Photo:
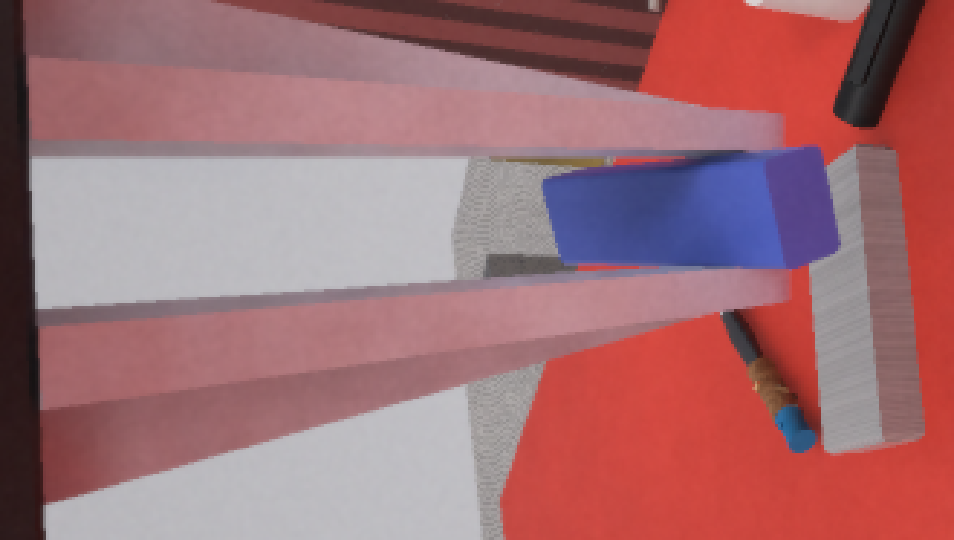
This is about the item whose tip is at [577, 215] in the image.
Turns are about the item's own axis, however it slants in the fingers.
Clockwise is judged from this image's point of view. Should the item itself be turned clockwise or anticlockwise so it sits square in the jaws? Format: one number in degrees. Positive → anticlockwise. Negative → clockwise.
-12.7
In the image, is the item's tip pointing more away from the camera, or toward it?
Away
